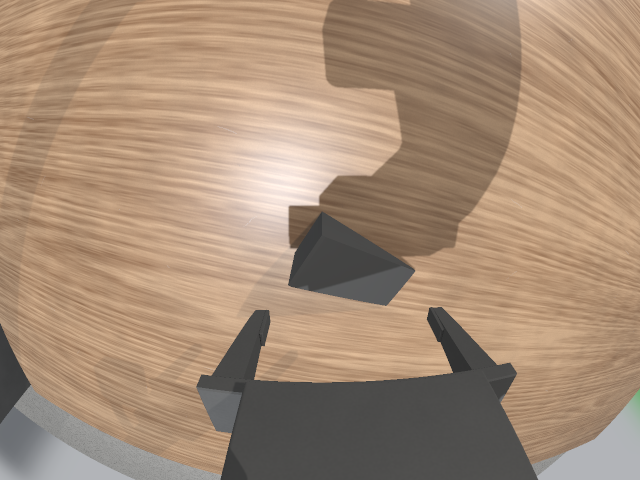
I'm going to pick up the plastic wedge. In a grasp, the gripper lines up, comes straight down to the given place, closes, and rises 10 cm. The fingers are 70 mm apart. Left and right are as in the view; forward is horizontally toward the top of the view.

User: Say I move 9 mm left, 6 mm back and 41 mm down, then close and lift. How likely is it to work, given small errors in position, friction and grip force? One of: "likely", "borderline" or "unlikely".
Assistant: unlikely
